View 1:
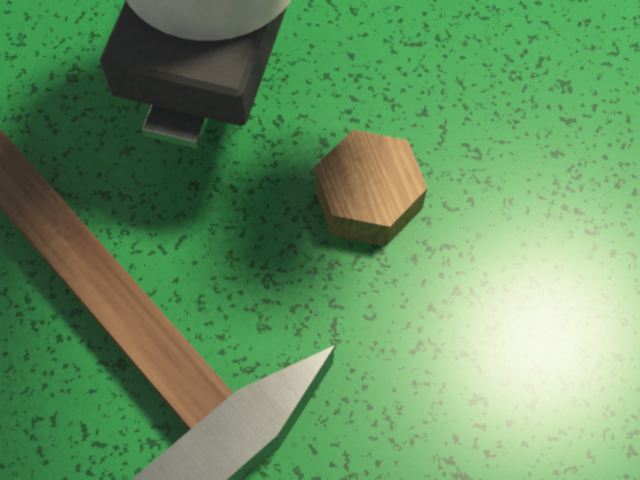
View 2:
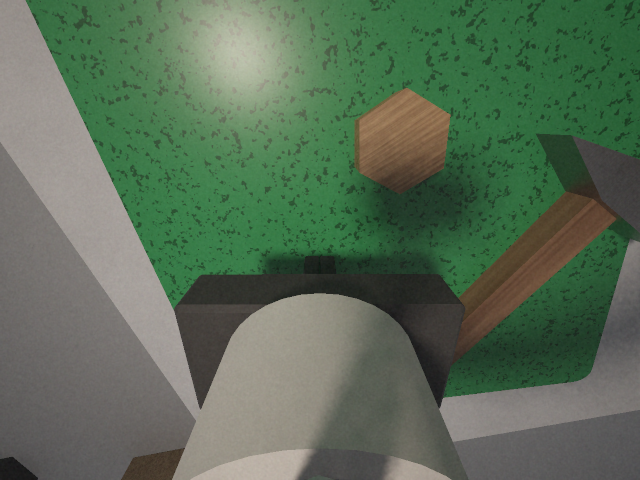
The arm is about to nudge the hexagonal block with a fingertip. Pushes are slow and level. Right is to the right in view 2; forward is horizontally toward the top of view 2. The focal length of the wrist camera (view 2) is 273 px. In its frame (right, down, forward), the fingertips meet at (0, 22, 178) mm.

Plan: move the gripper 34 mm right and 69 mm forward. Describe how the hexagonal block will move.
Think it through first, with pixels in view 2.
The push goes from (319, 273) to (381, 164).
In view 2, it goes mostly up.
The center of mass is at (397, 143).
The push's line passes through the center of mass.
Pushing up, through the center of mass, slides it with almost no turn.
Answer: It slides along with almost no turn.
